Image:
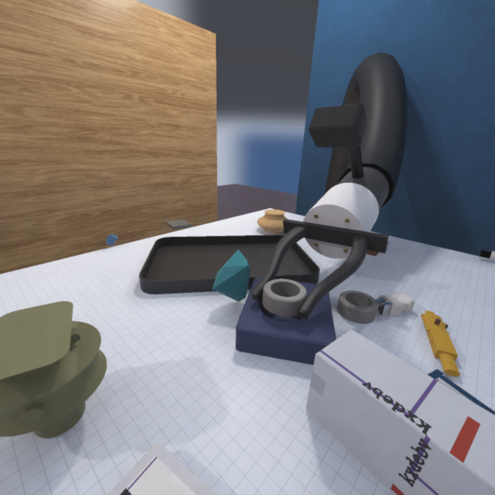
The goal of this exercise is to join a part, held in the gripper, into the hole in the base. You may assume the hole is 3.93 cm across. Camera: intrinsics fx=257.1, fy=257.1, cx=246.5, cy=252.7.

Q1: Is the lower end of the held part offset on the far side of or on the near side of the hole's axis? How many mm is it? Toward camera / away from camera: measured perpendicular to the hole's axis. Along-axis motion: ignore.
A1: 2.2 mm to the near side
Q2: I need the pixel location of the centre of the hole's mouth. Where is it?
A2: (283, 306)
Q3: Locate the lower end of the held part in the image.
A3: (283, 303)
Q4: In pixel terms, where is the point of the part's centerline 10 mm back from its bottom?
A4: (284, 293)
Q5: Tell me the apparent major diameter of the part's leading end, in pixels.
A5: 43
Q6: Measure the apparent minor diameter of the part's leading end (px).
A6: 24
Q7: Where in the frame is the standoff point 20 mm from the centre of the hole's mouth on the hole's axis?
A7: (285, 286)
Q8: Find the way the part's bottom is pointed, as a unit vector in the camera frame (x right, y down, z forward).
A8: [-0.03, 0.92, 0.39]
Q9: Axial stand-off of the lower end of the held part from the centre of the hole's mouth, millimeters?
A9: 4.3 mm
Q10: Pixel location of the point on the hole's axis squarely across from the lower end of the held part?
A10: (283, 302)
